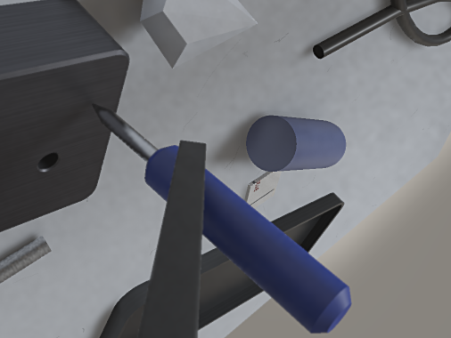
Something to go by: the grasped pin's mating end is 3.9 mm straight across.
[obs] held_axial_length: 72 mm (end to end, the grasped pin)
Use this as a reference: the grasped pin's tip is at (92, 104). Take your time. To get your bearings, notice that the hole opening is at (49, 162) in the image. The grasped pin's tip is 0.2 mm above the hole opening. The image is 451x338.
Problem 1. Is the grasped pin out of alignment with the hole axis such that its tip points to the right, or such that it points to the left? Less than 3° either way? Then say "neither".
Left
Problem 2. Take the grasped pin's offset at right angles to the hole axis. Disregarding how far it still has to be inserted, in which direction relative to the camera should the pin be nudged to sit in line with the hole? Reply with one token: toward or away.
away
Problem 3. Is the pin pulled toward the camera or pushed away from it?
pulled
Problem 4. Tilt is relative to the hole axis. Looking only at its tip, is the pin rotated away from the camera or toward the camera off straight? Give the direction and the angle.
Away from the camera, 3°
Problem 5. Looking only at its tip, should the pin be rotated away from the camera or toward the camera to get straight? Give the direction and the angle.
Toward the camera, 3°
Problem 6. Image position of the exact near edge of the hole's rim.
(44, 157)
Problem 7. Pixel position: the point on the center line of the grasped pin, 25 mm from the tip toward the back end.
(162, 164)
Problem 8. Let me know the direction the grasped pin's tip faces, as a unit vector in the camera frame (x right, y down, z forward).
[-0.68, -0.54, 0.50]
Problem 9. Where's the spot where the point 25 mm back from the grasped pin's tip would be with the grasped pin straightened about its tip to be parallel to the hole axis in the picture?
(153, 176)
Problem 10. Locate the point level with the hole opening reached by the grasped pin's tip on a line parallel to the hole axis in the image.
(92, 103)
